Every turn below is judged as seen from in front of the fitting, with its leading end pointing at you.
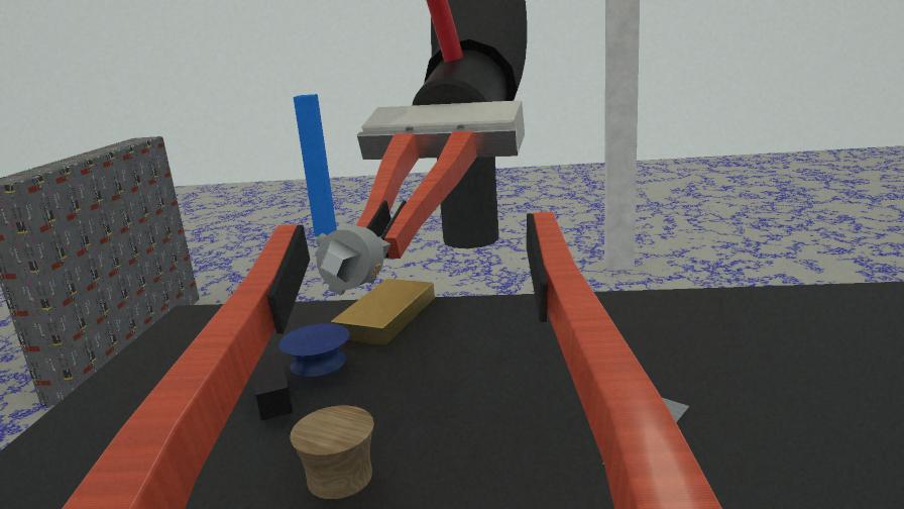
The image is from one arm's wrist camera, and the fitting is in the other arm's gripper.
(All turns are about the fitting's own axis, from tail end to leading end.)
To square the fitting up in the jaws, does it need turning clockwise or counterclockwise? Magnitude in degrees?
27° counterclockwise

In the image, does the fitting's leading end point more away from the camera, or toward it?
toward

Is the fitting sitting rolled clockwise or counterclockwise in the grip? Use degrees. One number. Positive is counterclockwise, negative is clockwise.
-27
